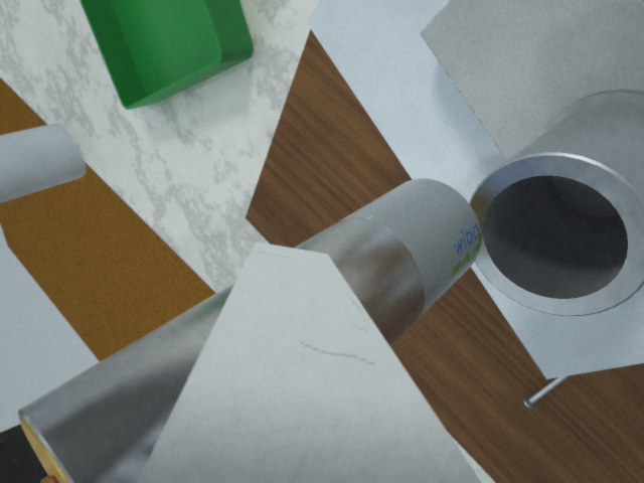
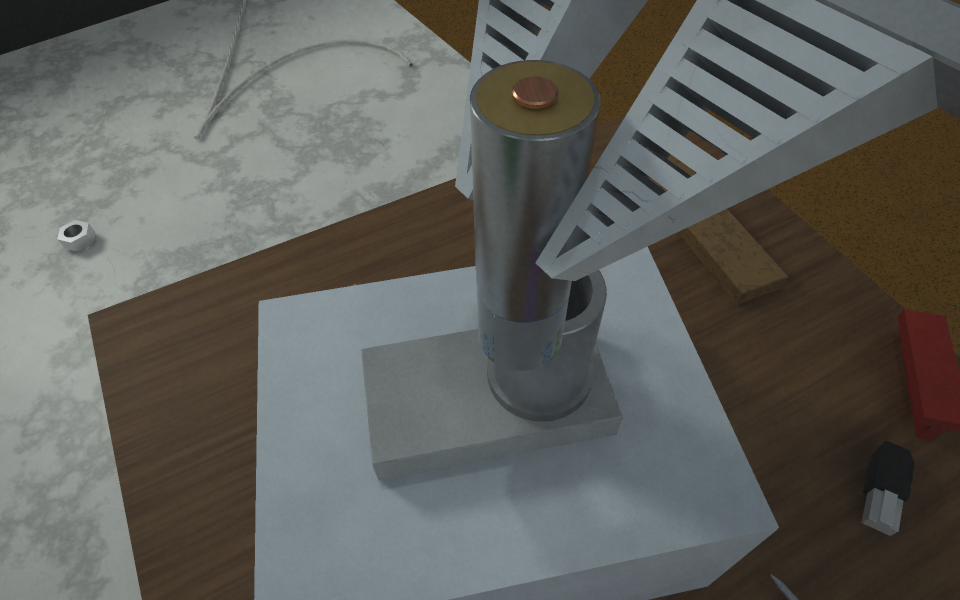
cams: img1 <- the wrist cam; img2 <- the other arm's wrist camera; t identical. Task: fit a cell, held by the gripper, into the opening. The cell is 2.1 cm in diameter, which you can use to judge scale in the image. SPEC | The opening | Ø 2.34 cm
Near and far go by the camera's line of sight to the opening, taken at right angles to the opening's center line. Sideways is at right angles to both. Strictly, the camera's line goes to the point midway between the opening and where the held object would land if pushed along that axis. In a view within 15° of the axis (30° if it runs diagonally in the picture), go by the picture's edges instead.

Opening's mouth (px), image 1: (548, 239)
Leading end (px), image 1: (430, 229)
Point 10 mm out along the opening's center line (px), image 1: (528, 264)
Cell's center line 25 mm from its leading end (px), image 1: (354, 287)
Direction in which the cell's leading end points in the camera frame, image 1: [0.65, -0.40, 0.65]
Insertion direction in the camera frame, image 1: [0.65, -0.40, 0.65]
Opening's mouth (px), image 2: (549, 287)
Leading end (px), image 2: (520, 335)
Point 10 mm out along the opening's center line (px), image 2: (552, 264)
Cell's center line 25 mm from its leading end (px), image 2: (524, 272)
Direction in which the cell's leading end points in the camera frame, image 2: [0.01, 0.59, 0.81]
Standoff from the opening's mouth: 4.5 mm
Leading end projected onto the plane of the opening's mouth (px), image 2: (519, 344)
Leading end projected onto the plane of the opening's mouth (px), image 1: (440, 220)
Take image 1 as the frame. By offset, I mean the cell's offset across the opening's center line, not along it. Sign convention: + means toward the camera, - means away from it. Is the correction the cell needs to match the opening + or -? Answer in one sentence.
The correction is +.
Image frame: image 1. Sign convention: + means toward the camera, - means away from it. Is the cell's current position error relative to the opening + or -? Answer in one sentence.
The error is -.
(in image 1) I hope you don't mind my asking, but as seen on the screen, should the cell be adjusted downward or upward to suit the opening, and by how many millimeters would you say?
Downward, 16.1 mm
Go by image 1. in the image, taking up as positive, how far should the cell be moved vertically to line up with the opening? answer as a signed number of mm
-16.1 mm
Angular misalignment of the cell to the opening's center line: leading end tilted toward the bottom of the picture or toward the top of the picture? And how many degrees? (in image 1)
0 degrees
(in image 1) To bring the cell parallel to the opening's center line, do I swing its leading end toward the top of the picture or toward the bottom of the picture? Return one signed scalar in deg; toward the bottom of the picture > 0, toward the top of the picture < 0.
0
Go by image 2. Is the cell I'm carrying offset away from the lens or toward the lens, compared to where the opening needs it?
It's offset toward the lens.
